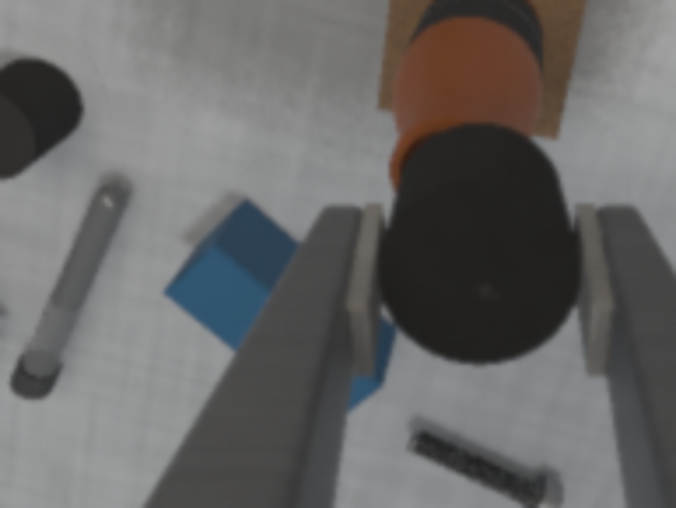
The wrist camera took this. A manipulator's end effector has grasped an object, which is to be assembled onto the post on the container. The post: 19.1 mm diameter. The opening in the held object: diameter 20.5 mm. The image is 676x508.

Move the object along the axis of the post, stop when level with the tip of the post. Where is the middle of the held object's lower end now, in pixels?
[483, 176]

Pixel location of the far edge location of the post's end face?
[438, 227]

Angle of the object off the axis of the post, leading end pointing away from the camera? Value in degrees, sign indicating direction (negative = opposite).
7

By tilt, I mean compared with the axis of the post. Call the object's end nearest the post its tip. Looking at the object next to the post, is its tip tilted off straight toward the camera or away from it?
Its tip is tilted off away from the camera.

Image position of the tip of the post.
[448, 175]

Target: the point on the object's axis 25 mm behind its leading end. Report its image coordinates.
[479, 272]

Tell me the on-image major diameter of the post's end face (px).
121 px

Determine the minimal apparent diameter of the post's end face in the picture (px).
108 px

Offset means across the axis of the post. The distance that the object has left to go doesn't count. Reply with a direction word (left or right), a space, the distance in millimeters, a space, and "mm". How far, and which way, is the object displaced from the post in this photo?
right 6 mm

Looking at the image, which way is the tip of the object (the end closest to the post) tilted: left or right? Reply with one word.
left

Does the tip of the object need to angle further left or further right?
Further right

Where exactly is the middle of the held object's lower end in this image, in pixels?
[479, 202]

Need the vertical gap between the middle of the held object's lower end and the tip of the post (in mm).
9 mm

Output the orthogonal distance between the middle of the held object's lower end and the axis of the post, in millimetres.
6 mm
